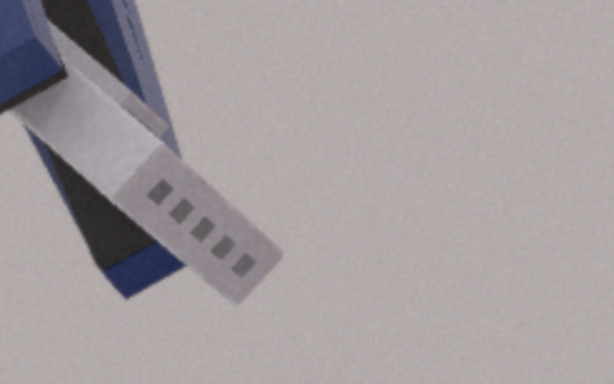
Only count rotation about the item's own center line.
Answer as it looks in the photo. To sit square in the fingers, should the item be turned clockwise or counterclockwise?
Clockwise

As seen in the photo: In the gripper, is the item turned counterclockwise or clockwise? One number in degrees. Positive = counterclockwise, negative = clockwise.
7

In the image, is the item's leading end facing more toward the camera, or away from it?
Toward
